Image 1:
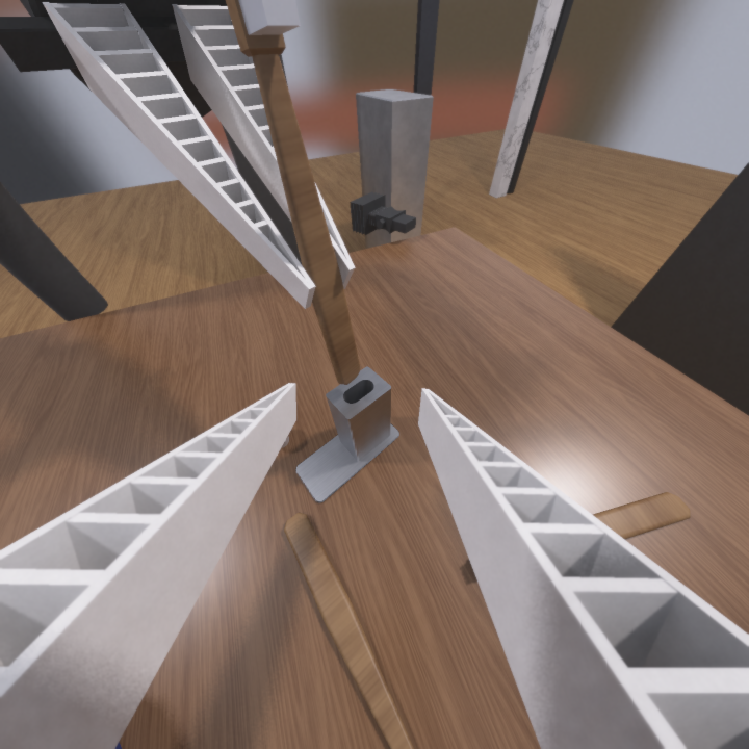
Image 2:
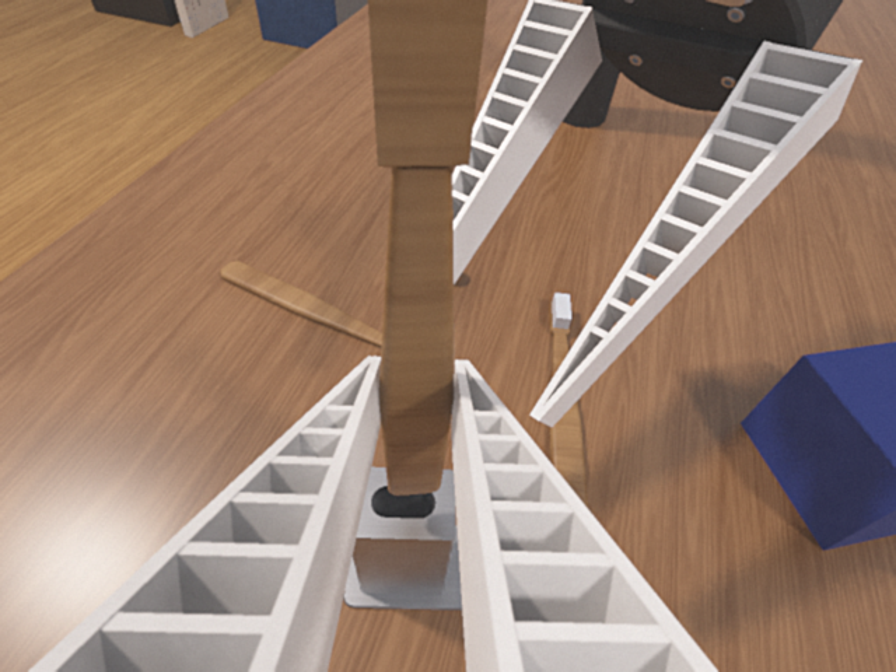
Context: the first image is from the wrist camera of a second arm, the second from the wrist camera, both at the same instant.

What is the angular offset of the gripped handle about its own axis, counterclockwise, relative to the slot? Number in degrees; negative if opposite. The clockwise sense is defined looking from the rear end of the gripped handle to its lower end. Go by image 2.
7
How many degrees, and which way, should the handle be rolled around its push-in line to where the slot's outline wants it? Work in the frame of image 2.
7° clockwise.
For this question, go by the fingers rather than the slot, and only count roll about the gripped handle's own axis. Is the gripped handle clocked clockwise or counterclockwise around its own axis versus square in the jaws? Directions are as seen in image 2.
Counterclockwise
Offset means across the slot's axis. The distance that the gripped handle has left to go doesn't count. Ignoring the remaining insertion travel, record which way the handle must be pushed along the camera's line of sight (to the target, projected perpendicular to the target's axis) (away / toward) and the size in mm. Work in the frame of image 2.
Away, 2 mm
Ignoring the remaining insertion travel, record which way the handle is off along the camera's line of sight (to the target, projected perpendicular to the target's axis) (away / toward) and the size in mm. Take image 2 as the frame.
Toward, 2 mm
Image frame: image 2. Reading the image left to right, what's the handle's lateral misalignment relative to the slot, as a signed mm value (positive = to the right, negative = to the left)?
+4 mm
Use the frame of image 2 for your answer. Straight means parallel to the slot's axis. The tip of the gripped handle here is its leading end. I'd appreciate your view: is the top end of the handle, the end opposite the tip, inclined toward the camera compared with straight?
Yes
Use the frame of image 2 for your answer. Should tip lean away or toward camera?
toward
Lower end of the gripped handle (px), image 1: [350, 379]
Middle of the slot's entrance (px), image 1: [358, 391]
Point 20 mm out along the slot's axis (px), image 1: [355, 370]
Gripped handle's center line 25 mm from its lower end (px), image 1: [342, 347]
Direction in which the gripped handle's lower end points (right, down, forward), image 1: [0.11, 0.69, 0.72]
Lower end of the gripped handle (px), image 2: [414, 488]
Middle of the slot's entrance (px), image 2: [403, 501]
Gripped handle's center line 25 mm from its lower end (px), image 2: [415, 459]
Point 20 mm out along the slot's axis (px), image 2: [403, 475]
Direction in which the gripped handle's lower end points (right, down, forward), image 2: [-0.06, 0.56, 0.82]
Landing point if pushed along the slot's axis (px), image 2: [414, 506]
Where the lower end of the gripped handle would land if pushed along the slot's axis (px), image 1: [352, 393]
